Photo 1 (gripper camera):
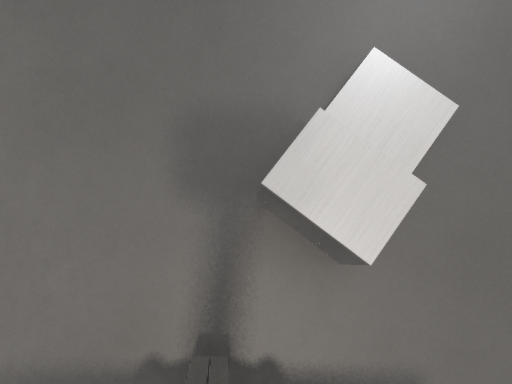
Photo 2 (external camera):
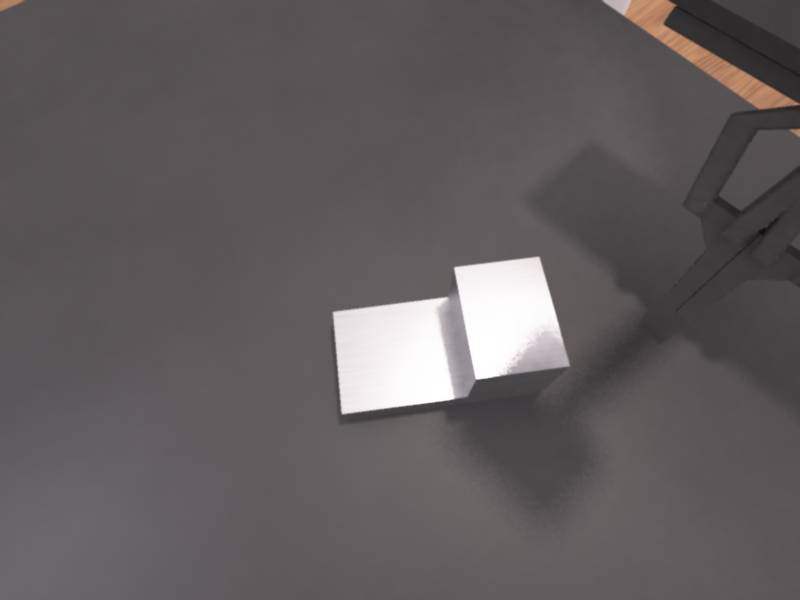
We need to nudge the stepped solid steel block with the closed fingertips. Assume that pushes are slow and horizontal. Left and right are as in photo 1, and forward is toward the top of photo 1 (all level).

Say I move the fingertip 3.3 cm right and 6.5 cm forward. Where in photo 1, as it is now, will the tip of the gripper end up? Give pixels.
(305, 177)

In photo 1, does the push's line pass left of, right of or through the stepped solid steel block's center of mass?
Left of it

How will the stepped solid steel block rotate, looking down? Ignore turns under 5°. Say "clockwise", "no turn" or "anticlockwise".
clockwise

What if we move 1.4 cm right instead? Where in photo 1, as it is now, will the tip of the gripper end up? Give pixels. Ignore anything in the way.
(254, 370)
